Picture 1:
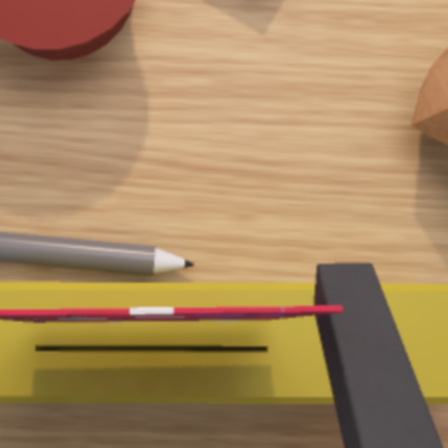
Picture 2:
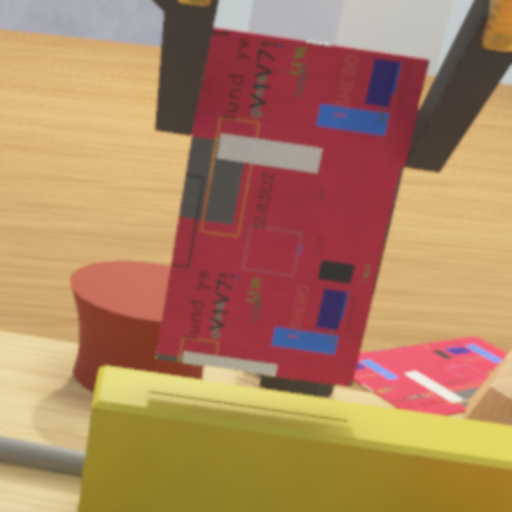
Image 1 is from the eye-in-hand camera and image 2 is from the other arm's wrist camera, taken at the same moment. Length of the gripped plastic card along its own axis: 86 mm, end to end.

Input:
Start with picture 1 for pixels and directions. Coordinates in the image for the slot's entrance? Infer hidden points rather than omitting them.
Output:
(151, 348)

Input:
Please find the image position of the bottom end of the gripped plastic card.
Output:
(153, 319)

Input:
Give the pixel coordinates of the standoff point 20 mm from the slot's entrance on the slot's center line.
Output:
(151, 355)

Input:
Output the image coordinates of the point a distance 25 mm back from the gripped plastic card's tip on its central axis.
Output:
(153, 317)

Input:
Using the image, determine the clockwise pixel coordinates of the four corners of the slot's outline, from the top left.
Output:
(39, 345), (263, 345), (263, 352), (39, 351)

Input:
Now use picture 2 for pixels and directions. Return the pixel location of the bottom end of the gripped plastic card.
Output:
(253, 372)

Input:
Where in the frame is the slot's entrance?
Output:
(248, 406)

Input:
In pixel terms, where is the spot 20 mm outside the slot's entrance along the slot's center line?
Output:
(262, 338)

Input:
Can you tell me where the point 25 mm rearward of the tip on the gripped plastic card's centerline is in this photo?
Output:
(271, 284)

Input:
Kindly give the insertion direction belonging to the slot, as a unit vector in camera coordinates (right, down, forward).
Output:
[-0.13, 0.86, 0.49]

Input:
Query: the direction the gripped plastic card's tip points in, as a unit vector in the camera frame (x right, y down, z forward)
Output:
[-0.13, 0.88, 0.45]

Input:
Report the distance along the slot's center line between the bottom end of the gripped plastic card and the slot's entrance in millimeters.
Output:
7 mm

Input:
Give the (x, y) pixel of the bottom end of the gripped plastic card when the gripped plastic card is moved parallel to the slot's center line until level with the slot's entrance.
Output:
(248, 396)

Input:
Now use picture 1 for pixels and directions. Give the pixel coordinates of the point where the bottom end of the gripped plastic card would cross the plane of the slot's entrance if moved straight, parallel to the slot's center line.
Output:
(153, 318)

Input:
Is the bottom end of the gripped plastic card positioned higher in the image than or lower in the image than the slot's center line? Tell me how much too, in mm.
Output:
Higher, 7 mm

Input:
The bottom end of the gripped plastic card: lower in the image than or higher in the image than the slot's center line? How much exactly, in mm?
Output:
Higher, 7 mm

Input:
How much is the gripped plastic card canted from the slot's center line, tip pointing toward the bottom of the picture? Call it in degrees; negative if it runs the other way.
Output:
3

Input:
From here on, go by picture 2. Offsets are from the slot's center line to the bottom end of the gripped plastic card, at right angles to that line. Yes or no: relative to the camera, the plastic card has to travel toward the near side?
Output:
Yes
